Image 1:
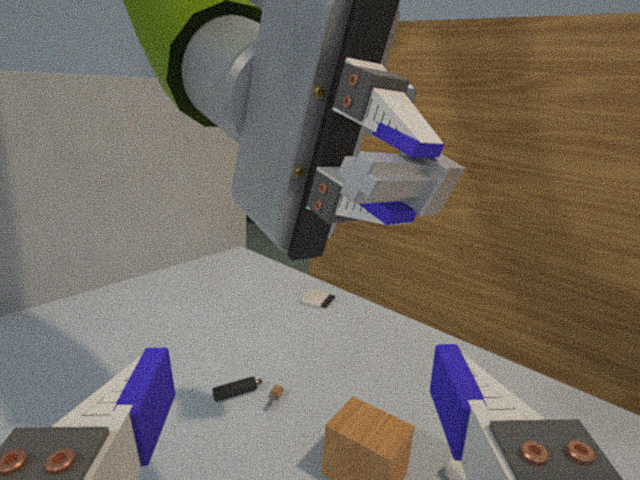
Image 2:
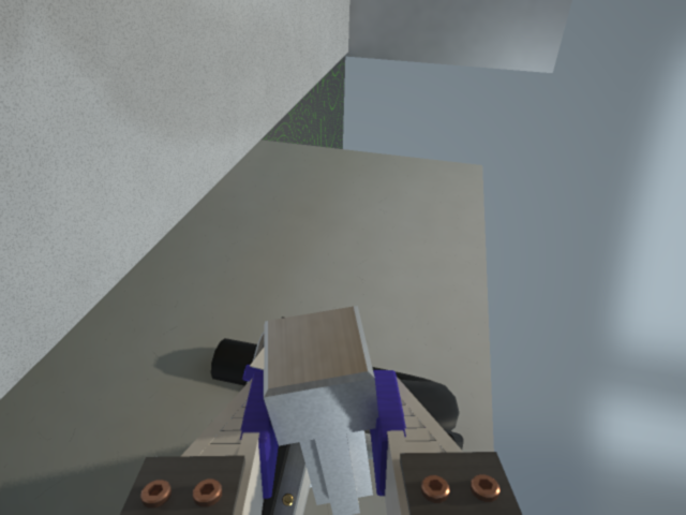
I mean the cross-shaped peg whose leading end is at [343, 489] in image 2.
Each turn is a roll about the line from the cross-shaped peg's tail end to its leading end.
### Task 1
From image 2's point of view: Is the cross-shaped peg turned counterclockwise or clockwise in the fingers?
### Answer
counterclockwise
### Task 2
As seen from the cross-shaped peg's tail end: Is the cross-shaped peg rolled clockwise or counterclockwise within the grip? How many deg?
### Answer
counterclockwise, 6°
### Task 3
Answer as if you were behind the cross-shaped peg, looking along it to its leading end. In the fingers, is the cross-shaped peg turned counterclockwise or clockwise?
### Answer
counterclockwise
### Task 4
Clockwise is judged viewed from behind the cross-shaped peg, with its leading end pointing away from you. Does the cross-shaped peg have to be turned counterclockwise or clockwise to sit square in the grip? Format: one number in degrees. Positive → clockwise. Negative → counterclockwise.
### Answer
6
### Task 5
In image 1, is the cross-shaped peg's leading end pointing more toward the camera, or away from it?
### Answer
toward
